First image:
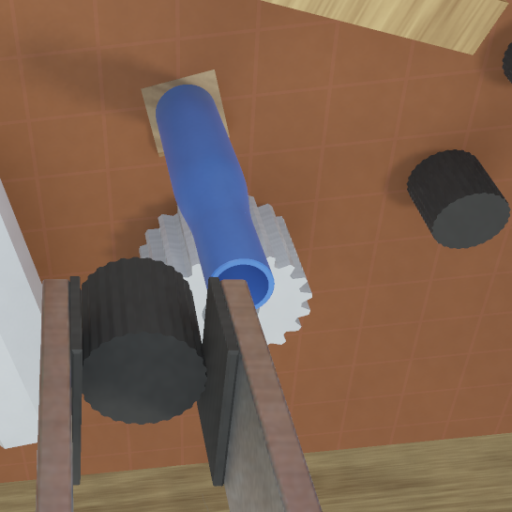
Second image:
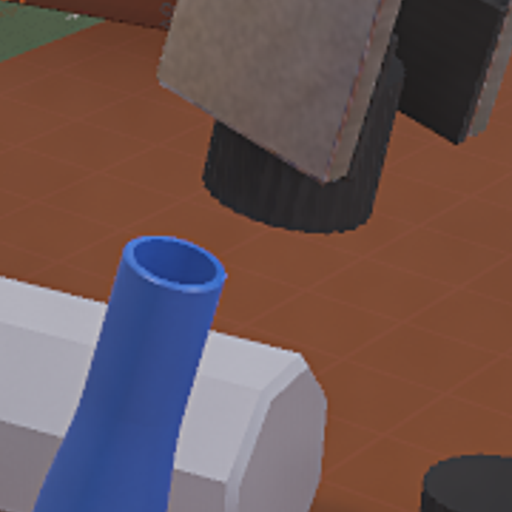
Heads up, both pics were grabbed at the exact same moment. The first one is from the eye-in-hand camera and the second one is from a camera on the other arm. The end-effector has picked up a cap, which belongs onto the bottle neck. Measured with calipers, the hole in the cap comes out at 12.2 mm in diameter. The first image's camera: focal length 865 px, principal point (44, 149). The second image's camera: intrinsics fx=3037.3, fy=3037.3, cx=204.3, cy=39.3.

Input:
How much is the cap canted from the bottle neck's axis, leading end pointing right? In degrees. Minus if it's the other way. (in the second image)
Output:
4

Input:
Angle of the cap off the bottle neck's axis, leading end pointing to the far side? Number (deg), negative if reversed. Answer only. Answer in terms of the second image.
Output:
-3

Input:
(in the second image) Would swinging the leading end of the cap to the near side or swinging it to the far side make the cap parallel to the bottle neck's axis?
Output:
Far side

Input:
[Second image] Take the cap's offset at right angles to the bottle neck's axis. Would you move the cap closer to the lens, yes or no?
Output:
Yes

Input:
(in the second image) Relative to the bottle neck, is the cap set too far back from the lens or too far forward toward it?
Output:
Too far back from the lens, 14.2 mm.
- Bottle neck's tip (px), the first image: (241, 287)
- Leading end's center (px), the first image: (134, 302)
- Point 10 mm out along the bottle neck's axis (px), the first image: (254, 328)
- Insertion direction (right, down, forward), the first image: [0.02, -0.45, 0.89]
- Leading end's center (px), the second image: (286, 194)
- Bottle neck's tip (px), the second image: (175, 261)
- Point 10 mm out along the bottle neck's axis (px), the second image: (201, 172)
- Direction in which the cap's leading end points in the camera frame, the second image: [-0.20, 0.92, 0.35]
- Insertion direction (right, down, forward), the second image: [-0.26, 0.88, 0.40]
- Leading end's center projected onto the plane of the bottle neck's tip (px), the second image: (277, 225)
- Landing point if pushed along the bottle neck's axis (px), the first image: (132, 288)

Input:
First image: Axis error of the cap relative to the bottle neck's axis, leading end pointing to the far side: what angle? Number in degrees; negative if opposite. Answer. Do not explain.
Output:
-4

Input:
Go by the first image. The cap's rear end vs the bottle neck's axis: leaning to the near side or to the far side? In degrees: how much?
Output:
Far side, 4°
